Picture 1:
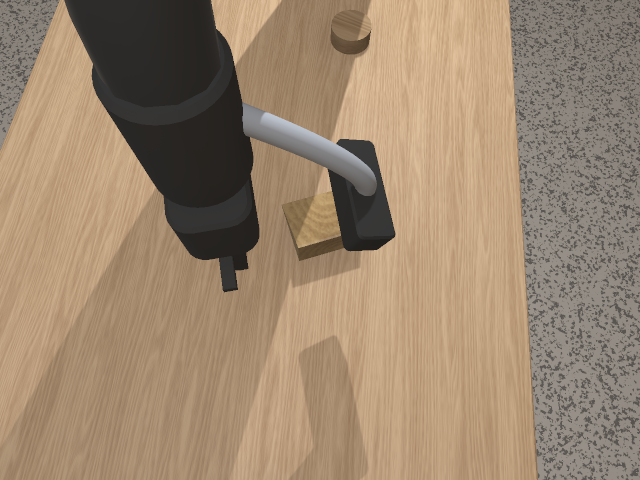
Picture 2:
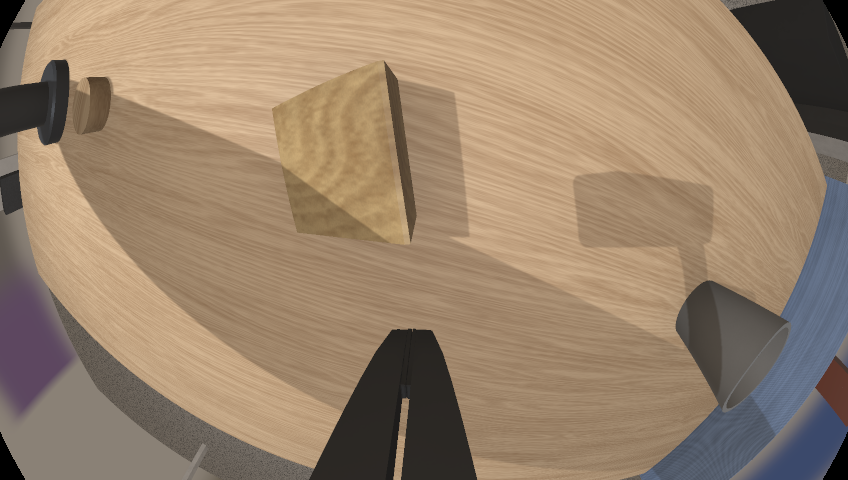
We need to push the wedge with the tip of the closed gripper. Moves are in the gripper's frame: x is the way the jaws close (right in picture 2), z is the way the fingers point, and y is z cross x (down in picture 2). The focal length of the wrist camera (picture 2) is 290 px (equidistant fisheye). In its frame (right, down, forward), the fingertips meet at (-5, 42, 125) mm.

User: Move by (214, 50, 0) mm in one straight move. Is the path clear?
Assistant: No.

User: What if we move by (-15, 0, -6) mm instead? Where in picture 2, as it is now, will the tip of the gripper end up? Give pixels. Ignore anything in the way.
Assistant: (377, 343)

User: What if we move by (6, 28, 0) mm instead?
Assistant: (427, 377)
